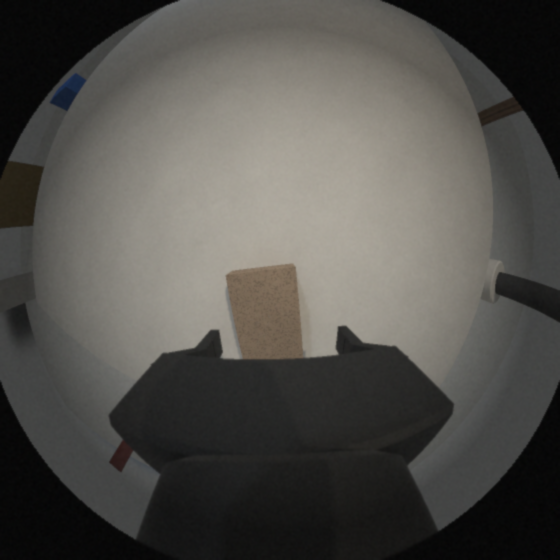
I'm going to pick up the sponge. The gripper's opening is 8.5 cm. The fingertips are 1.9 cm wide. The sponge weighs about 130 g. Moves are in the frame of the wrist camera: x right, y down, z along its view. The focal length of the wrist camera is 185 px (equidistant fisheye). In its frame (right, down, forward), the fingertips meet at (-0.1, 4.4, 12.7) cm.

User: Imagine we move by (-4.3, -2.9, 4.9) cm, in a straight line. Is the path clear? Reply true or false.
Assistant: false
